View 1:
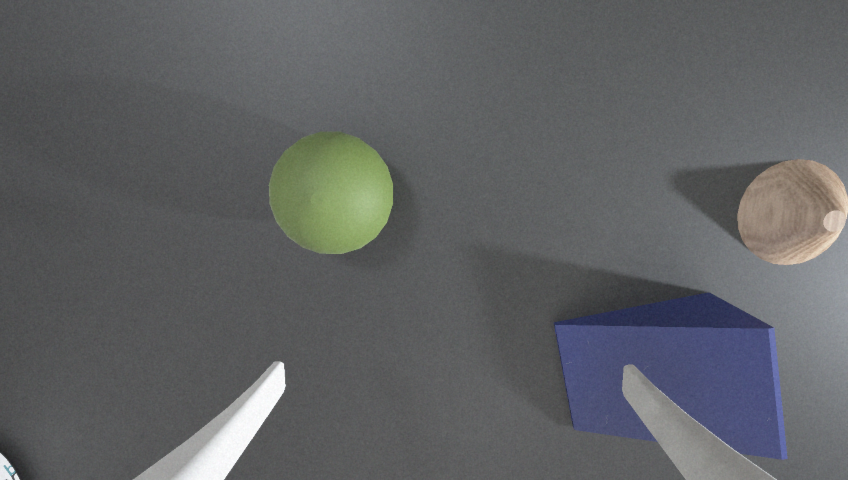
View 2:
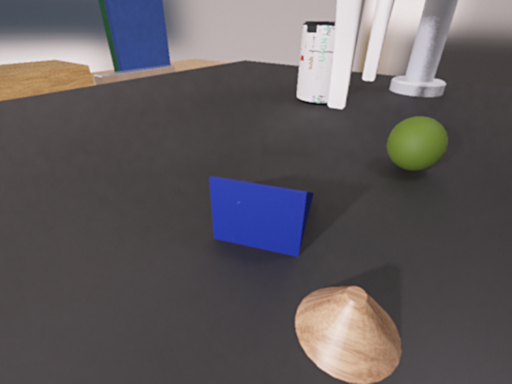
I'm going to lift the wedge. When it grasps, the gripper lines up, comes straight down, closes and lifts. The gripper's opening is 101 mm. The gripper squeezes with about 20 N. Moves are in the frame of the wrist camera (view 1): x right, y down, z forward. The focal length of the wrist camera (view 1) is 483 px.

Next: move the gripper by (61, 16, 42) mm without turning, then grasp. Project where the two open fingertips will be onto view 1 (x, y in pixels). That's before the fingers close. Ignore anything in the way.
(472, 386) and (738, 389)

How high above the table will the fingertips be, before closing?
28 mm

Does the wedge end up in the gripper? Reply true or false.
false

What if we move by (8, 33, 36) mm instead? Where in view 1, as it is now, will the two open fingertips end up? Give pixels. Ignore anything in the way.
(333, 436) and (605, 441)

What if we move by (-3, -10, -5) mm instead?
(269, 344) and (618, 346)

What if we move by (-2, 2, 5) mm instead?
(283, 375) and (610, 379)

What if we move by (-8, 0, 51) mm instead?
(300, 340) and (550, 342)

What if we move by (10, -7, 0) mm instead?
(316, 351) and (655, 354)

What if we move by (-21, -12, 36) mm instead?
(256, 317) and (524, 319)

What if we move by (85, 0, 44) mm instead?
(532, 343) and (796, 345)

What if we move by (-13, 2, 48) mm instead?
(285, 347) and (539, 349)
